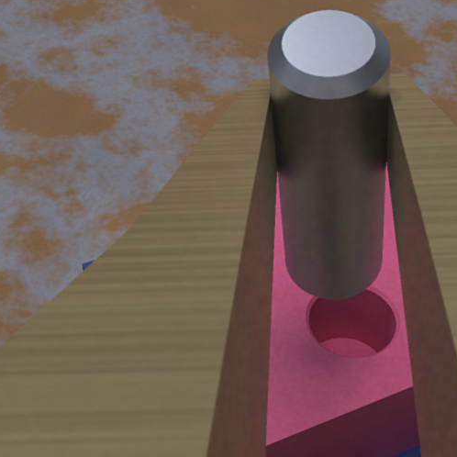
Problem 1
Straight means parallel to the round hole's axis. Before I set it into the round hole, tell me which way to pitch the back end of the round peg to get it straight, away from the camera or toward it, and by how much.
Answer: Away from the camera by 8°

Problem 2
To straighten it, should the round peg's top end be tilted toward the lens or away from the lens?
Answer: Away from the lens, 8 degrees.

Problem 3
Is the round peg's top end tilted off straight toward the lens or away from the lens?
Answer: Toward the lens, 8 degrees.

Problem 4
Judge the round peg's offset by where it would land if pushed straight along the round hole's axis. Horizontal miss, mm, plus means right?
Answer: -4.7 mm

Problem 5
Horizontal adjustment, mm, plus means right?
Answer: 4.7 mm

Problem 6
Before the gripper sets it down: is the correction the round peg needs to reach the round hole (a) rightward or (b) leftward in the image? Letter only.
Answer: a

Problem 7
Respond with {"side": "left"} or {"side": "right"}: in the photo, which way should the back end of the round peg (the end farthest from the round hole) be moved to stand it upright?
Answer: {"side": "right"}

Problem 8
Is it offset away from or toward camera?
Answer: Toward

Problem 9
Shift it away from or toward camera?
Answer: Away
